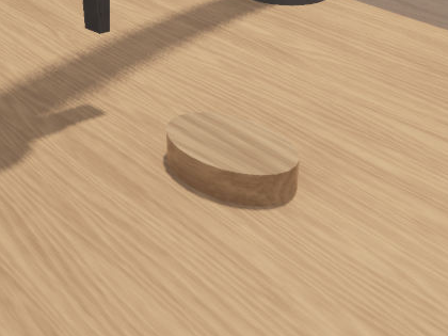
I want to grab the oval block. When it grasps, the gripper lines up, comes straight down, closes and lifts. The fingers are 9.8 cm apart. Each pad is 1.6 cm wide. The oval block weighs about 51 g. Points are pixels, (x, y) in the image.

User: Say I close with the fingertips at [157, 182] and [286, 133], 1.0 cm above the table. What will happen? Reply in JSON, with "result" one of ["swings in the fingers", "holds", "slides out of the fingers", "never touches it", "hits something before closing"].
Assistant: {"result": "holds"}
